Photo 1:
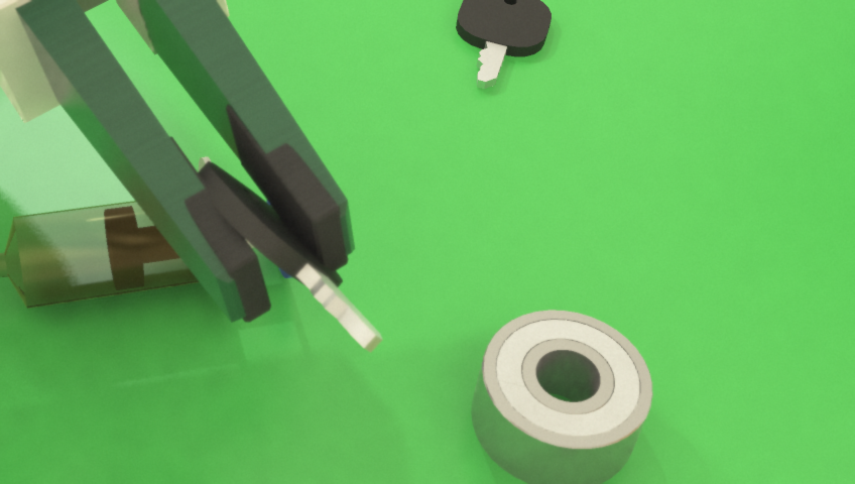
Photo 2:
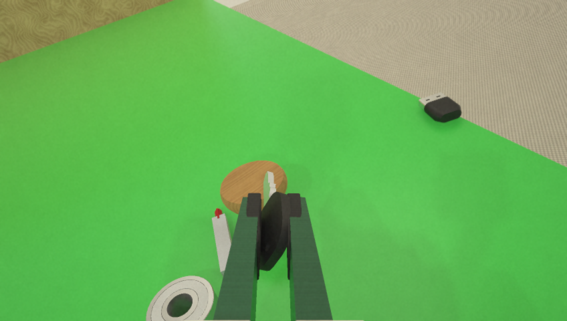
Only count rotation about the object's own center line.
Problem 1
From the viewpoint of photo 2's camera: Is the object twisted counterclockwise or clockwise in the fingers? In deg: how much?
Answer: Clockwise, 24 degrees
